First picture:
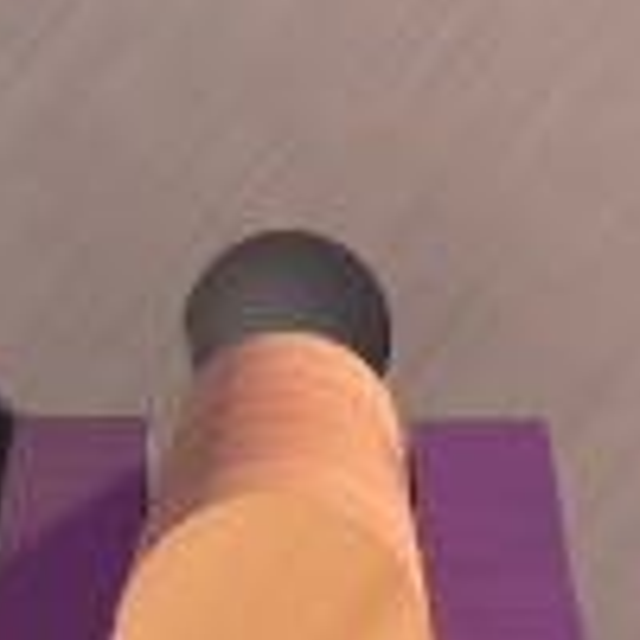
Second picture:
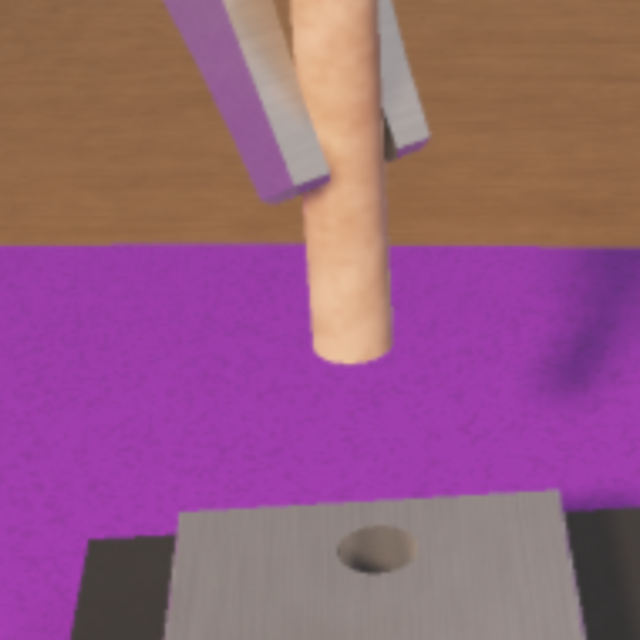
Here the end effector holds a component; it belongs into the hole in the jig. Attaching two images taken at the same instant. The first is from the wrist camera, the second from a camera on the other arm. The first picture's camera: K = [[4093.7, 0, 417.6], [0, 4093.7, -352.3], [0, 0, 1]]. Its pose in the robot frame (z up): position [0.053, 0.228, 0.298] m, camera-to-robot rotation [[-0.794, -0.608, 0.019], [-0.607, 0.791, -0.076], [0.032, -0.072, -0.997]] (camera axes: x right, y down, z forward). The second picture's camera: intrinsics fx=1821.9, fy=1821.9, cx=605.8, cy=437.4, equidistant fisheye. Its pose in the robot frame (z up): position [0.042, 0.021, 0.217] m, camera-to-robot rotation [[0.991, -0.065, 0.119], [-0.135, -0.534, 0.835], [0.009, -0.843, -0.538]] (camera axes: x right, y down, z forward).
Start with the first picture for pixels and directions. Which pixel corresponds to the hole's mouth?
[286, 335]
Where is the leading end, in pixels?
[286, 446]
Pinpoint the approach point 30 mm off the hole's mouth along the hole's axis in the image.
[286, 390]
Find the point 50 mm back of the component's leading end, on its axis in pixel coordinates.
[275, 607]
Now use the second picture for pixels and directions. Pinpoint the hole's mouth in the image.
[377, 549]
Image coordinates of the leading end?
[353, 343]
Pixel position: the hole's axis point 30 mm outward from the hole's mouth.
[365, 379]
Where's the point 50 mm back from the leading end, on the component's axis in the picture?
[335, 8]
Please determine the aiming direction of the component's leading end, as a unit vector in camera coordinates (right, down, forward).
[-0.01, 0.85, 0.53]
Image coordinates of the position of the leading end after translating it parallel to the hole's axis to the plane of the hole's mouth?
[368, 543]
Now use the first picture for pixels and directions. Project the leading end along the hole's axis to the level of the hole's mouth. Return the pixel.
[286, 373]
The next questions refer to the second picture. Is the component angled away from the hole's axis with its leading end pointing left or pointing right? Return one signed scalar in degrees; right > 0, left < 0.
0
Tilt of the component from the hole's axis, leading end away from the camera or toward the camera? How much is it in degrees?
0°
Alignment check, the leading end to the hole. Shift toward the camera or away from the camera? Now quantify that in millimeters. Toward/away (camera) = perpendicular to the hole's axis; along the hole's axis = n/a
Toward, 1.8 mm
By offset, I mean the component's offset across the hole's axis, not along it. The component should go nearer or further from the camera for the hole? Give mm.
Nearer, 1.8 mm.
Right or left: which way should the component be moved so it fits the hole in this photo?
right
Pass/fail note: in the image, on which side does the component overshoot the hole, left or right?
Left
